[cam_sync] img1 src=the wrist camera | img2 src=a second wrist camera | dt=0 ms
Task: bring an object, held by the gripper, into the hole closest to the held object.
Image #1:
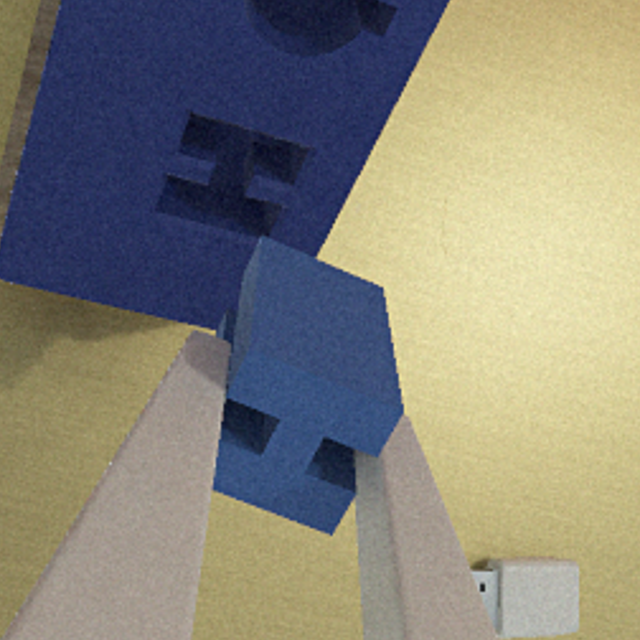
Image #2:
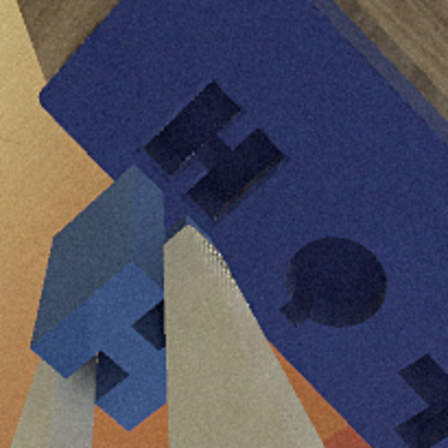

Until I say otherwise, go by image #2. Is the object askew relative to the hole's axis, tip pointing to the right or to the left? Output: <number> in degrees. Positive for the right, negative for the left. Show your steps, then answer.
Tip at (132, 238)
30 mm back along its center line: (130, 335)
If it were straight, that would be at (62, 320)
The difference has a component of 64.7 px to the right
At about 7.01 px/mm, that's 64.7 / 7.01 = 9.2 mm
Its rear end leans asin(9.2 / 30) = 18° that way, so its tip points to the left
Answer: -18
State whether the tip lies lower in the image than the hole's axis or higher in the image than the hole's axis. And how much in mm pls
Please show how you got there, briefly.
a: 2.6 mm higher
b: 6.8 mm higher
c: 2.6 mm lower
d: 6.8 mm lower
Tip at (132, 238), hole at (211, 154)
Gap along the axis ≈ 28.0 mm
Pushed straight in, it lands at (178, 184)
Its miss has a component of 33.9 px toward the bottom of the picture
Scale that way ≈ 4.98 px/mm
Offset = 33.9 / 4.98 = 6.8 mm
Answer: d
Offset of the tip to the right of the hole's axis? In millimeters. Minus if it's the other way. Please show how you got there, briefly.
Tip at (132, 238), hole at (211, 154)
Gap along the axis ≈ 28.0 mm
Pushed straight in, it lands at (178, 184)
Its miss has a component of 31.9 px to the left
Scale that way ≈ 5.12 px/mm
Offset = 31.9 / 5.12 = 6.2 mm
Answer: -6.2
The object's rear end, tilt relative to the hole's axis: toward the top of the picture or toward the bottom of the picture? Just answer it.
down
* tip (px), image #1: (295, 316)
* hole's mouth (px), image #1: (230, 183)
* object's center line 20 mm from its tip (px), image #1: (293, 385)
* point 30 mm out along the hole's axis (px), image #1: (234, 311)
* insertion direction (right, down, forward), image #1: [-0.05, -0.68, 0.73]
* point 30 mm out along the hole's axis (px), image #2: (166, 208)
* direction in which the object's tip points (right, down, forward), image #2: [0.02, -0.42, 0.91]
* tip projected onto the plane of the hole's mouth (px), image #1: (284, 198)
